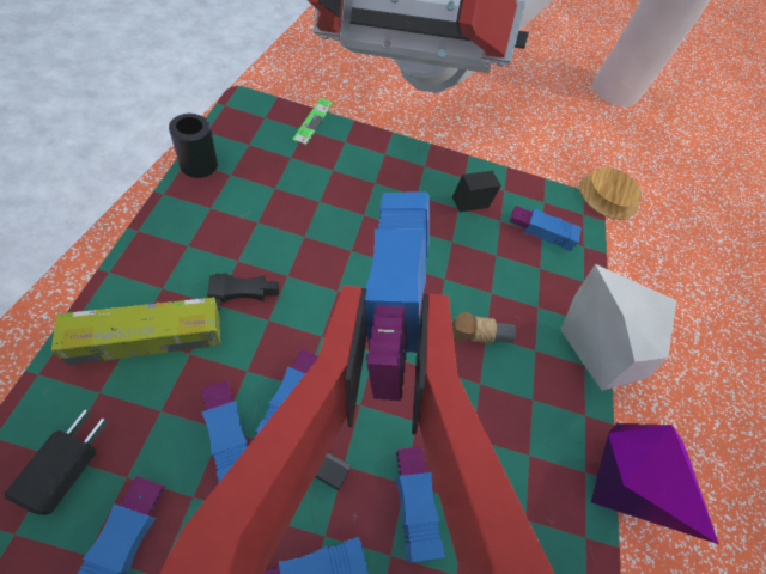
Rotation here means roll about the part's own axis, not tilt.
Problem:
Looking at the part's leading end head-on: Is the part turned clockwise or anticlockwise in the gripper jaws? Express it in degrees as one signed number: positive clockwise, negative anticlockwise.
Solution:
6
